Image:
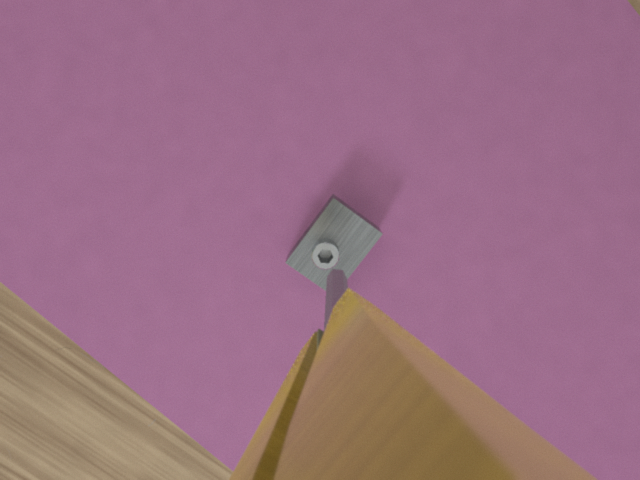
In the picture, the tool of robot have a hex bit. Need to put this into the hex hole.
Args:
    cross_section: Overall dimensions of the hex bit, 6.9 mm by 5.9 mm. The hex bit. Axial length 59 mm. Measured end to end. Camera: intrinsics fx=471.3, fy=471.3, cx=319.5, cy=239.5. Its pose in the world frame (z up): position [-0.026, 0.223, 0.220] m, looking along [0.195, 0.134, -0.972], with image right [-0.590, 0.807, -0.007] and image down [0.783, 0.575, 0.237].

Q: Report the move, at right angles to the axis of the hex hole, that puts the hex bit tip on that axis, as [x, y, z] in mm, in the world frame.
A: [6.9, 0.5, 0.0]
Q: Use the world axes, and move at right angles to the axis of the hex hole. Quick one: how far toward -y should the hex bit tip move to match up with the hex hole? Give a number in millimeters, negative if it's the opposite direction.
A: 0
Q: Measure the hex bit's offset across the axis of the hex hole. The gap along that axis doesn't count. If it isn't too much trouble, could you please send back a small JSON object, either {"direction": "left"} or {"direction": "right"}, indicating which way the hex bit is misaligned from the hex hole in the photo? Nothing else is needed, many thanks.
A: {"direction": "right"}
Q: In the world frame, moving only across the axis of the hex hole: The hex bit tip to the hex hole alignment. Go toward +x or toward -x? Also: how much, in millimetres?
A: 7 mm +x
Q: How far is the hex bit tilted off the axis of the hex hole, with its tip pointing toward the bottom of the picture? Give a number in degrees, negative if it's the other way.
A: 1
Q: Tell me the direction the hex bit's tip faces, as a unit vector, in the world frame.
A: [0.00, 0.03, -1.00]
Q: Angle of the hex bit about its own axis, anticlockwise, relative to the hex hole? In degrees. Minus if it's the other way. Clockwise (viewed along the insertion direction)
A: 1
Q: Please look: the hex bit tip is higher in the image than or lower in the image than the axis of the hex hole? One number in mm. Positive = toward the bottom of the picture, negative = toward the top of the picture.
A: -6
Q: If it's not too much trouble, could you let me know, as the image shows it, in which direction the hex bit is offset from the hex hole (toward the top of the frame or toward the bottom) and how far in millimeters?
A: Toward the top of the frame, 6 mm
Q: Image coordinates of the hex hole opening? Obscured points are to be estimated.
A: (325, 256)
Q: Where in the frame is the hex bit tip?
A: (337, 277)
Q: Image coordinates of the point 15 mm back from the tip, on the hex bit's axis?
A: (337, 291)
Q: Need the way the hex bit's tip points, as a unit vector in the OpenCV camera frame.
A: [0.03, -0.21, 0.98]
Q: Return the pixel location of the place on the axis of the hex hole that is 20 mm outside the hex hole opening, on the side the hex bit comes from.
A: (325, 270)
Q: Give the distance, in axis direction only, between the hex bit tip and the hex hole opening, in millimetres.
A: 47
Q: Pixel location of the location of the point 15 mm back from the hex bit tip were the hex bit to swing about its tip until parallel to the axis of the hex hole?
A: (338, 292)
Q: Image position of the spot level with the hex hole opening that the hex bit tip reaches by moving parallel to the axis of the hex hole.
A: (333, 243)
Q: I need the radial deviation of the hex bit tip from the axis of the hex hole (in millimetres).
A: 7
